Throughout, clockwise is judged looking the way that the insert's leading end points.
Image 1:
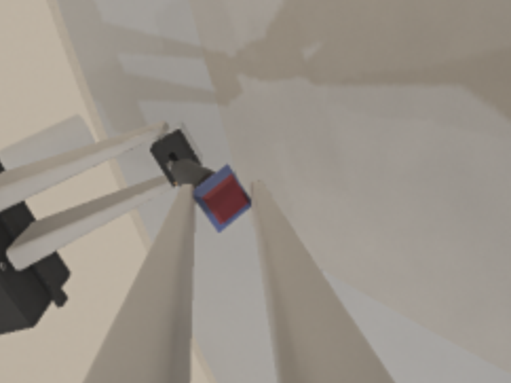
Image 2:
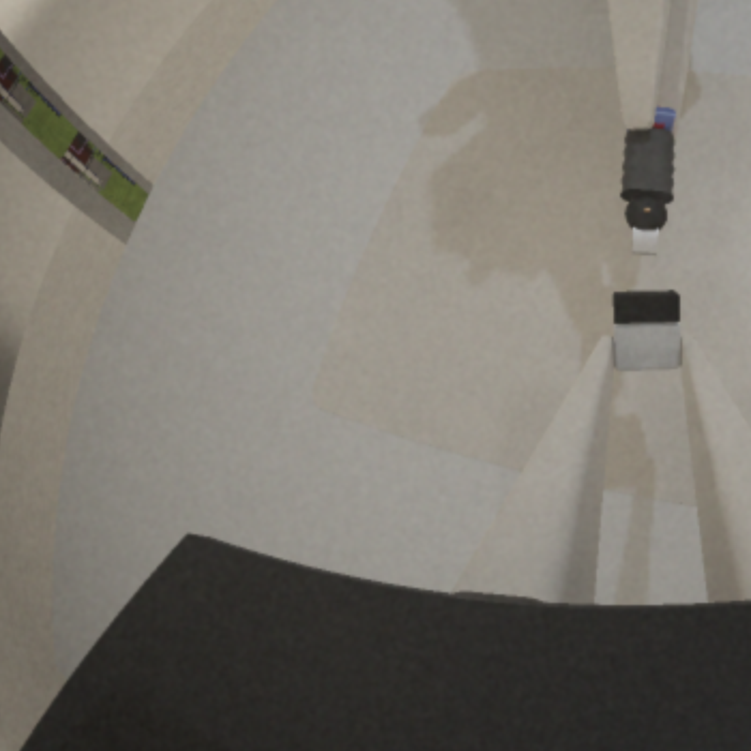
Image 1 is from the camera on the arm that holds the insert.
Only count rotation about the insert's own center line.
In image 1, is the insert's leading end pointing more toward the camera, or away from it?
away
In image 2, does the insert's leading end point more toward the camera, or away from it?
toward
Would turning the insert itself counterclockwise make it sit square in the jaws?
no
